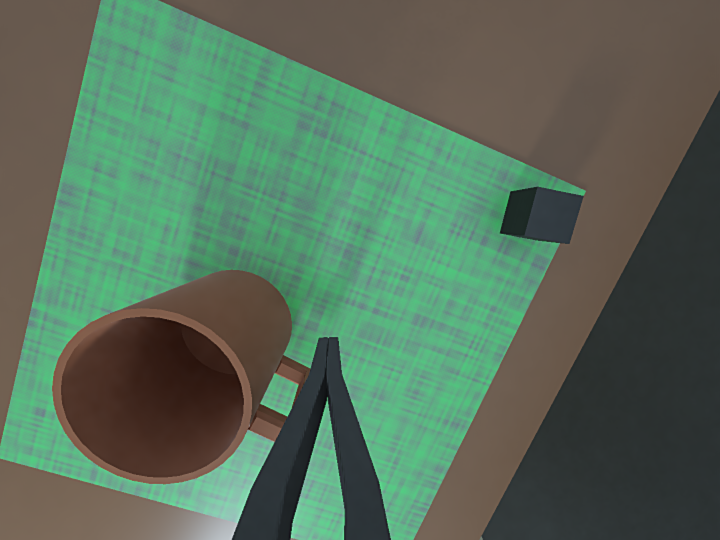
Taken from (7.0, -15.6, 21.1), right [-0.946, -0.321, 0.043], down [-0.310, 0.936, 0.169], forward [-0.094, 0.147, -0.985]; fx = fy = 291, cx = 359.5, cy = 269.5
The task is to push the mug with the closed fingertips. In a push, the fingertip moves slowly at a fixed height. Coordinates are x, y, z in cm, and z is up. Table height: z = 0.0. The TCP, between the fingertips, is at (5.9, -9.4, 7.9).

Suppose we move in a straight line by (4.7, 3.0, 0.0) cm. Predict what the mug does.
It slides along with almost no turn.

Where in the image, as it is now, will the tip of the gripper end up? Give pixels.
(216, 378)

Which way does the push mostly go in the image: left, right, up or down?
left

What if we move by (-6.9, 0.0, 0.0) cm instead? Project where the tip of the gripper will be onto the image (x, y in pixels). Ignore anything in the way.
(460, 389)

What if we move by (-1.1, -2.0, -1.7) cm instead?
(362, 307)

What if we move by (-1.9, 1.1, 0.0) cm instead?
(358, 380)

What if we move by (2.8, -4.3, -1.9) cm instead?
(306, 243)

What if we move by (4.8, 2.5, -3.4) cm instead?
(242, 339)

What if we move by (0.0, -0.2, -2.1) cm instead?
(332, 329)
